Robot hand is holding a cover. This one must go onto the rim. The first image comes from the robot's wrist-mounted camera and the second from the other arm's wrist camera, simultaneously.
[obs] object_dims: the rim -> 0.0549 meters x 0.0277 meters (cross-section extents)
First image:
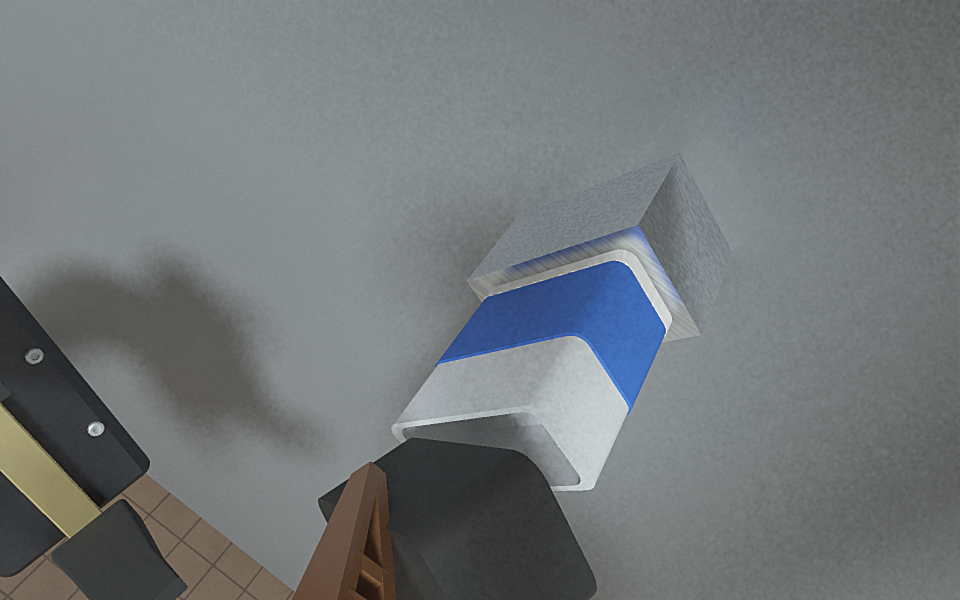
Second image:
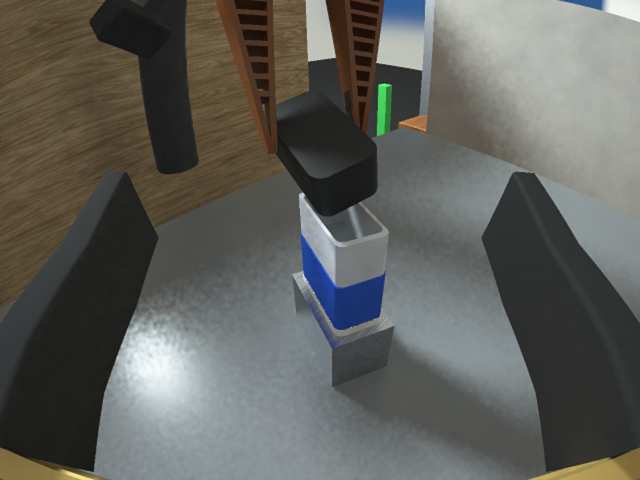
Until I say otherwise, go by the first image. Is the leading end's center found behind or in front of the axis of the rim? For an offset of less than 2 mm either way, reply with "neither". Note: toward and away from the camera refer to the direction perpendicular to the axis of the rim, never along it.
In front
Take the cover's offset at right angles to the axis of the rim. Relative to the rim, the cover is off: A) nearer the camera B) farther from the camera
A
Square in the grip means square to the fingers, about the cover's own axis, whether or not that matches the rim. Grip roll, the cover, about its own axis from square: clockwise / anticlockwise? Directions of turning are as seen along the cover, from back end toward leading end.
Anticlockwise
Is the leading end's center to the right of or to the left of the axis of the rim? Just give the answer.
Right
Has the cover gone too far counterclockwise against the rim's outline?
Yes
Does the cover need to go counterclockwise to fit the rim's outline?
No
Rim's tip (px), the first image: (485, 454)
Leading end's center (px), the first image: (490, 505)
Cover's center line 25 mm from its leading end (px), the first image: (397, 577)
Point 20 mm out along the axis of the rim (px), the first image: (446, 518)
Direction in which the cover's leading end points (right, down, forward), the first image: [0.76, -0.44, 0.48]
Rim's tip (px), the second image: (340, 211)
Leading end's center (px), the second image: (322, 167)
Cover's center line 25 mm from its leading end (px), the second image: (316, 130)
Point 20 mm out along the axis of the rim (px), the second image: (340, 176)
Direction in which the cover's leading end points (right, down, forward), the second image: [0.13, 0.53, 0.84]
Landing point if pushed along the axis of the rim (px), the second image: (323, 199)
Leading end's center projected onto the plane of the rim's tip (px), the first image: (525, 443)
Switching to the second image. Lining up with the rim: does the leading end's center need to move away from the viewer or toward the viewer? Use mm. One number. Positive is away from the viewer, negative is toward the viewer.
-13.1
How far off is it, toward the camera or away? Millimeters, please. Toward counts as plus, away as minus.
-13.1 mm
